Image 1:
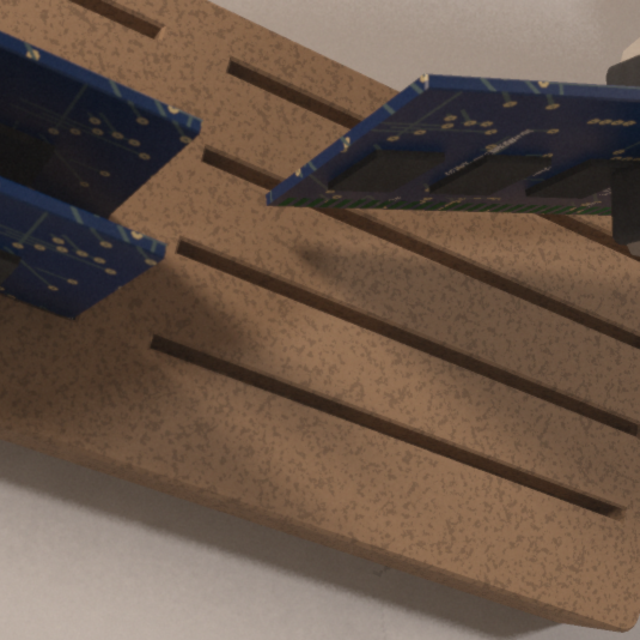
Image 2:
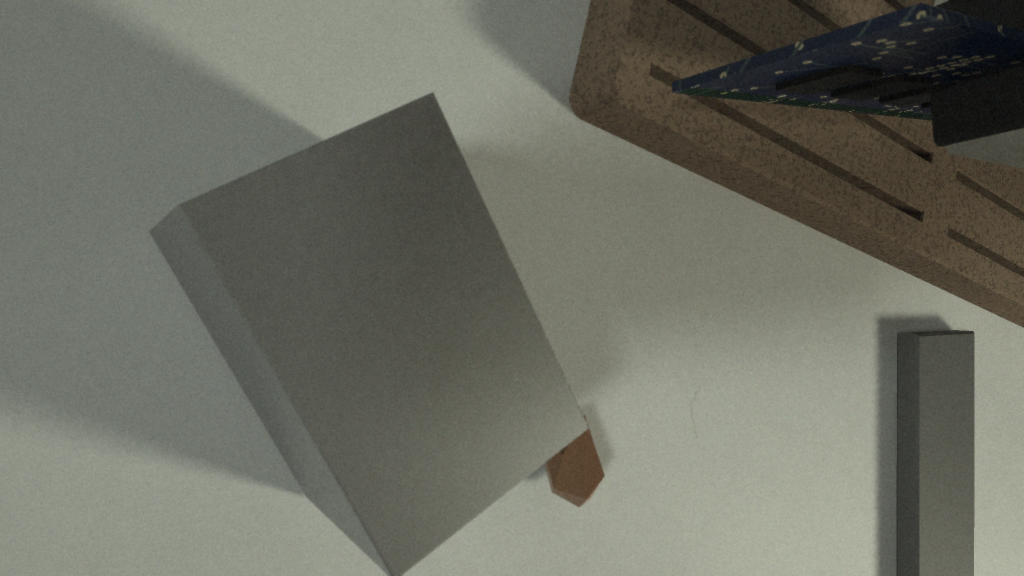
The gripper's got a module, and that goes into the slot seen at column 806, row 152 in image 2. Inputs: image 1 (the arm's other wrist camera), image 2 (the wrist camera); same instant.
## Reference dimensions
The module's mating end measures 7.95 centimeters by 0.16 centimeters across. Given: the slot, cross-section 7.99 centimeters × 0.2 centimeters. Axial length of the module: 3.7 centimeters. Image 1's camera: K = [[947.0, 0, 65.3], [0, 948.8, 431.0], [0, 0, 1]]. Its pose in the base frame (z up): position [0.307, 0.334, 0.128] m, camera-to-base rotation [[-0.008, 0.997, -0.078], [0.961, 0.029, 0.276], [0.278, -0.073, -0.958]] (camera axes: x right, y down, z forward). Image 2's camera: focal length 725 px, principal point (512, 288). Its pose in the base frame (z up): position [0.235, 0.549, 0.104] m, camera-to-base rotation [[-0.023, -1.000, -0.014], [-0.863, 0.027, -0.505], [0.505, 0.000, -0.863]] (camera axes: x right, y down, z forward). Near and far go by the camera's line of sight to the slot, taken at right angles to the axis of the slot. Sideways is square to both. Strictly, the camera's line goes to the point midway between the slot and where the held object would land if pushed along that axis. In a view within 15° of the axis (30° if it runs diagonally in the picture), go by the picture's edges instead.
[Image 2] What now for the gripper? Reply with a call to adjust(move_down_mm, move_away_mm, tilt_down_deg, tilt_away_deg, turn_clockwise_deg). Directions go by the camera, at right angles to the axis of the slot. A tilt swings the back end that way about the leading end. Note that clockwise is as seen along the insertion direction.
adjust(7.7, 2.3, -1, -4, 19)
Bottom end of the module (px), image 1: (526, 208)
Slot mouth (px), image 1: (466, 174)
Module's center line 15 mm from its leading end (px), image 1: (607, 172)
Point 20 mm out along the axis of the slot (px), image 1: (572, 122)
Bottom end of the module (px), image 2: (825, 105)
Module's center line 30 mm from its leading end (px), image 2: (1014, 62)
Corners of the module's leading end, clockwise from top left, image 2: (679, 83), (931, 113), (931, 120), (679, 94)
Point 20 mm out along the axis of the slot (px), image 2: (907, 133)
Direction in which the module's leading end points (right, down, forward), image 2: [-0.56, 0.00, 0.83]
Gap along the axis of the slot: 7 mm
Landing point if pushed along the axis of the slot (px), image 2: (791, 113)
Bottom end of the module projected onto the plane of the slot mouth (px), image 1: (489, 222)
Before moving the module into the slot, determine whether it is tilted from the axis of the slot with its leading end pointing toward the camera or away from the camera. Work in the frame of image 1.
Away
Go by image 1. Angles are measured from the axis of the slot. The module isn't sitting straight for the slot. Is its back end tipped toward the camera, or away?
Toward
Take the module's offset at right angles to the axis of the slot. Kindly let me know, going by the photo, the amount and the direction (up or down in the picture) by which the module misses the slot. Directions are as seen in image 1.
Down, 8 mm
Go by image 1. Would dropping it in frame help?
No
